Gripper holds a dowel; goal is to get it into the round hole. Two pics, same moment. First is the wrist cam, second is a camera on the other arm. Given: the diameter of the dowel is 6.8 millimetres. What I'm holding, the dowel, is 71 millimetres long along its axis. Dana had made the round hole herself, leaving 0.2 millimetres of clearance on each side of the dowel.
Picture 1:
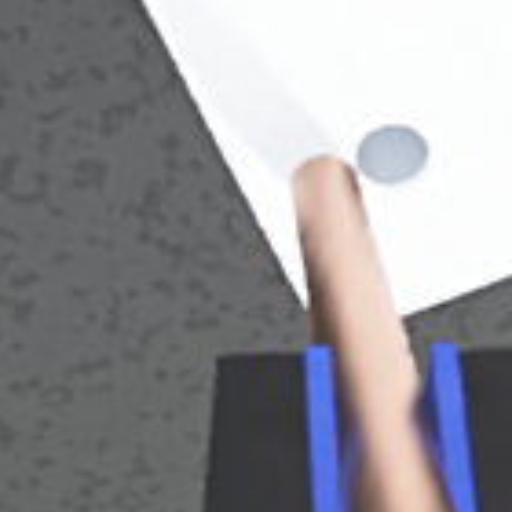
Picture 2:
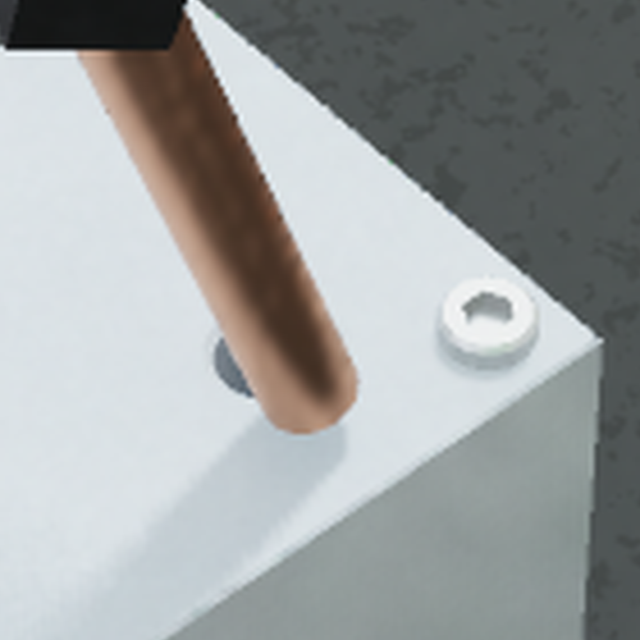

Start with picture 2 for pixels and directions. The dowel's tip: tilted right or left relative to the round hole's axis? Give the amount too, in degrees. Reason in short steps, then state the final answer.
Tip at x=310, y=390
30 mm back along its center line: x=169, y=109
If it were straight, that would be at x=300, y=66
The difference has a component of 132.2 px left
At about 17.01 px/mm, that's 132.2 / 17.01 = 7.8 mm
Its rear end leans asin(7.8 / 30) = 15° that way, so its tip points right
Answer: right, 15°
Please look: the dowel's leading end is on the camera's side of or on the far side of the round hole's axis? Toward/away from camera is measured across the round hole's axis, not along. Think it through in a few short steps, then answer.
Picture 2: tip at x=310, y=390, round hole at x=266, y=351
Picture 1: tip at x=324, y=188, round hole at x=392, y=158
Let g be the gap along the axis, d the offset away from picture 2's camera, and s the offset to the right in picture 2
s ≈ 2.8 mm
In picture 2 it looks -2.7 mm out along the axis: 0.65 g + 0.76 d - 0.01 s = -2.7
In picture 1 it looks -6.6 mm across the axis (right is positive): 0.9 d - 0.44 s = -6.6
Solving: g = 2.9 mm, d = -6.0 mm
Answer: camera's side
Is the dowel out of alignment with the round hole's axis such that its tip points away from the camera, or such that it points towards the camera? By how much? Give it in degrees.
away, 4°
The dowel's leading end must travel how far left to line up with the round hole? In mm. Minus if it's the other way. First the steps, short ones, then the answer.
Tip at x=310, y=390, round hole at x=266, y=351
Gap along the axis ≈ 2.9 mm
Pushed straight in, it lands at x=310, y=418
Its miss has a component of 42.4 px right
Scale that way ≈ 15.03 px/mm
Offset = 42.4 / 15.03 = 2.8 mm
Answer: 2.8
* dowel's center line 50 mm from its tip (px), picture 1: x=378, y=422
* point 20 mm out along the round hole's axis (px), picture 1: x=416, y=287
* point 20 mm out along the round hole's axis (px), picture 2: x=257, y=145
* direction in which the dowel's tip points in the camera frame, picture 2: [0.23, 0.56, 0.80]
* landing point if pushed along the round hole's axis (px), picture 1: x=322, y=171
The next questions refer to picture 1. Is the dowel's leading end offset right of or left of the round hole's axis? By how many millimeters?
left, 6.6 mm
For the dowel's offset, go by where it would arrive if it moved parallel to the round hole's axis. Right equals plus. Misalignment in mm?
-6.6 mm
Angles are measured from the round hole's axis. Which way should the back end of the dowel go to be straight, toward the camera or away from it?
Away from the camera, by 15°.
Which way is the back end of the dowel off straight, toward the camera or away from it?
Toward the camera, by 15°.
